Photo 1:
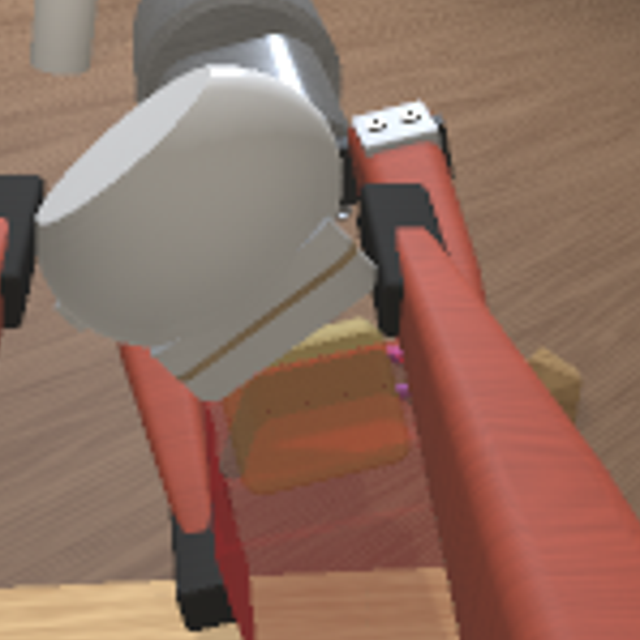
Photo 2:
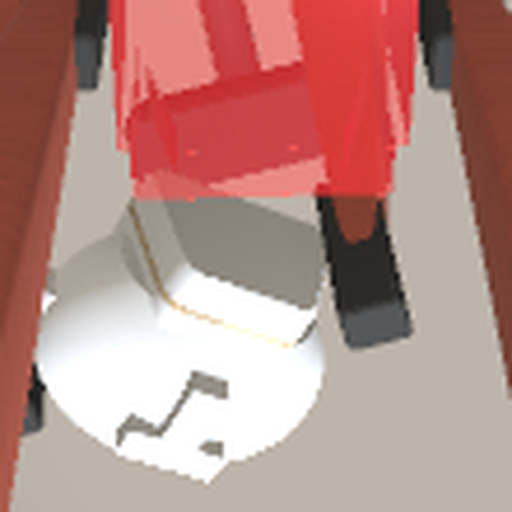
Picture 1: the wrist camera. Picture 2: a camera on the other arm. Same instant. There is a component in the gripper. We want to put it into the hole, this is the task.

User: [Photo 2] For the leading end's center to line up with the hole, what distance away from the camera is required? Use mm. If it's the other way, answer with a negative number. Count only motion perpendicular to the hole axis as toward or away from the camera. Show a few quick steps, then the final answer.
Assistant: Leading end at (247, 243), hole at (258, 140)
Gap along the axis ≈ 13.1 mm
Pushed straight in, it lands at (248, 172)
Its miss has a component of 32.4 px towards the camera
Scale that way ≈ 4.8 px/mm
Offset = 32.4 / 4.8 = 6.8 mm
Answer: 6.8
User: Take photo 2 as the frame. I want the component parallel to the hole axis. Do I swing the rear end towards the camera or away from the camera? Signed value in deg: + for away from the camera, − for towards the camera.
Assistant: 5
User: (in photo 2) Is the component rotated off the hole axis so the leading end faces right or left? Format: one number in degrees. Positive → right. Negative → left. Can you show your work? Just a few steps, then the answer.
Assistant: Leading end at (247, 243)
30 mm back along its center line: (154, 383)
If it were straight, that would be at (247, 389)
The difference has a component of 92.5 px left
At about 6.53 px/mm, that's 92.5 / 6.53 = 14.2 mm
Its rear end leans asin(14.2 / 30) = 28° that way, so its leading end points right
Answer: 28
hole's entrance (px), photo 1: (326, 407)
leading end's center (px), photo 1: (289, 308)
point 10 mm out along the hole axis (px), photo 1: (312, 351)
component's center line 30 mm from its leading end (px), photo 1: (143, 167)
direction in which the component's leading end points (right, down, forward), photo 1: [0.67, 0.68, 0.31]
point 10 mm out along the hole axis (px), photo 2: (258, 194)
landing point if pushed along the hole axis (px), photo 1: (307, 380)
